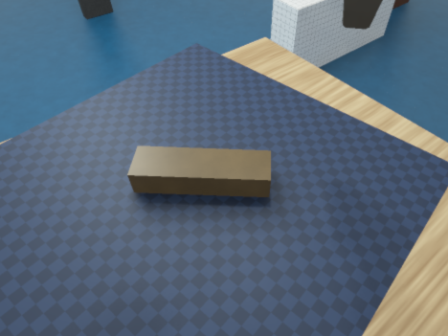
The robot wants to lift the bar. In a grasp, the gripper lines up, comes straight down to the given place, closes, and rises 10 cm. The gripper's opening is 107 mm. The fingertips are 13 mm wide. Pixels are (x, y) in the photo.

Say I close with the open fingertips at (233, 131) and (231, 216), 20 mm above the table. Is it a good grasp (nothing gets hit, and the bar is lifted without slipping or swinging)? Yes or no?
Yes
